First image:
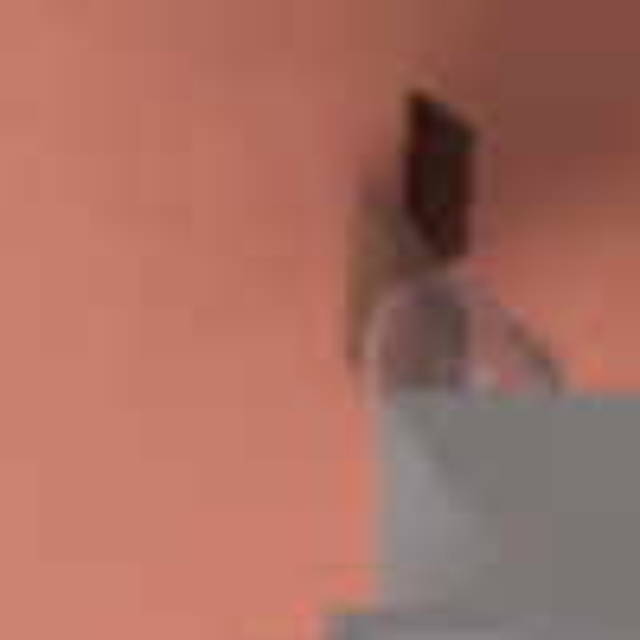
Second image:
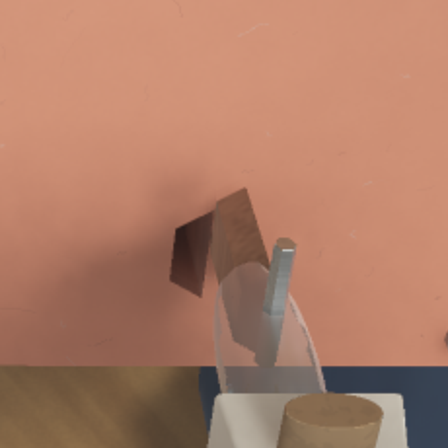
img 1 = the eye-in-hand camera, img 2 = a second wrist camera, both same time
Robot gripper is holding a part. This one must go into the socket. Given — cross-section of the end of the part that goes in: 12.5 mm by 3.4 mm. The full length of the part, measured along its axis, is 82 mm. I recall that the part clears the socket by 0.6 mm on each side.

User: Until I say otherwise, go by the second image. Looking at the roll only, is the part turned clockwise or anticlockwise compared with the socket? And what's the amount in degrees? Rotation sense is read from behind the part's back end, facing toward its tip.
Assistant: 0°

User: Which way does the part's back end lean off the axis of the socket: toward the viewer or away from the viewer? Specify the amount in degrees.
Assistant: 0°

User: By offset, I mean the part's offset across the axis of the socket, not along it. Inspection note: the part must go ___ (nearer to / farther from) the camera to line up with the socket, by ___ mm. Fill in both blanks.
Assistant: Farther from, 3.6 mm

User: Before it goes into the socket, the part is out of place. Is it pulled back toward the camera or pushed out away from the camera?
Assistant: Pulled back
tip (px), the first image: (371, 264)
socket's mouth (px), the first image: (437, 191)
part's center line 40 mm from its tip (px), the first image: (545, 567)
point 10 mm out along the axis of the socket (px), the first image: (477, 250)
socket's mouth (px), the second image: (190, 255)
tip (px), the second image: (226, 224)
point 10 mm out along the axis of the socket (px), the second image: (202, 306)
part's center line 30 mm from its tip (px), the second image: (273, 392)
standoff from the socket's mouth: 0.2 mm
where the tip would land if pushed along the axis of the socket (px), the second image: (225, 224)
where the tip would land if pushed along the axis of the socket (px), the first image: (371, 263)

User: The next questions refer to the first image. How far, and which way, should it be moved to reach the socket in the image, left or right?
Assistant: 4.1 mm right

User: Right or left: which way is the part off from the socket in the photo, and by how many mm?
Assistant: Left, 4.1 mm

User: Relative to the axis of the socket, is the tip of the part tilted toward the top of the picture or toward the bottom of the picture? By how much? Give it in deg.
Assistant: 0°
